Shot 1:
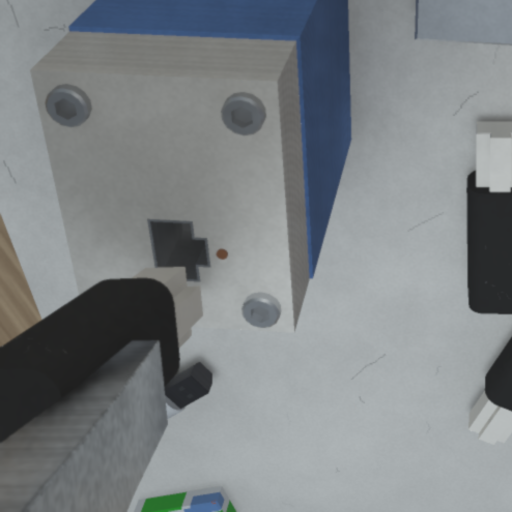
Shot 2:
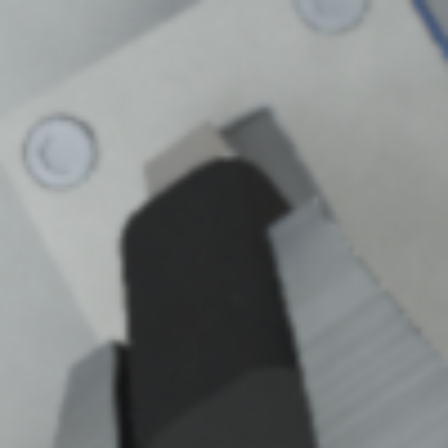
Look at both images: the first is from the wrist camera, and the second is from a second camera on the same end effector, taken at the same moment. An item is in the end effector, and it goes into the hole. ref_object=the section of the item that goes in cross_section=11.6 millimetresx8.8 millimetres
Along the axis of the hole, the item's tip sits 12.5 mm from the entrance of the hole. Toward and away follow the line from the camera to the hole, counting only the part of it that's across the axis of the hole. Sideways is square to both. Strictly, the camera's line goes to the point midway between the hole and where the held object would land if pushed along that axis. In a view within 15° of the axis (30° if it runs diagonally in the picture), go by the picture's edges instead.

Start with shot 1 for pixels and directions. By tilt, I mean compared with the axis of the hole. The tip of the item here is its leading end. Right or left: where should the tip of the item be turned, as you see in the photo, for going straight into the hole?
left
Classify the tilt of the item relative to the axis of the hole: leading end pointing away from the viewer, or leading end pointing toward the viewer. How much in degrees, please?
Away, 18°
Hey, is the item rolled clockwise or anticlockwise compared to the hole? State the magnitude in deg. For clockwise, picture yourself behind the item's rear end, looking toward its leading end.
Anticlockwise, 5°
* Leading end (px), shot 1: (169, 301)
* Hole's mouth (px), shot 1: (174, 250)
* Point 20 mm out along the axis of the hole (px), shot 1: (137, 323)
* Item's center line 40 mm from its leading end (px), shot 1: (59, 396)
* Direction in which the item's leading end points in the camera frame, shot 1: [0.08, -0.19, 0.98]
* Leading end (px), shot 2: (216, 194)
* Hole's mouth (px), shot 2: (266, 183)
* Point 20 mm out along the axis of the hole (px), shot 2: (240, 195)
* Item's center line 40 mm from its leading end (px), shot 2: (261, 411)
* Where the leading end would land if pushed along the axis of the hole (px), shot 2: (233, 186)
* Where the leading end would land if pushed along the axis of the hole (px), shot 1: (190, 257)
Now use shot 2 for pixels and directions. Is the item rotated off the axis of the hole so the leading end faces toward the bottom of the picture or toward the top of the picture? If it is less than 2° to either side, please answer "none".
Up
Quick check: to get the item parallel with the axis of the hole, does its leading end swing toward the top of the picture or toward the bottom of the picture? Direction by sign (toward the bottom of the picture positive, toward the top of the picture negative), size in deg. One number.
18
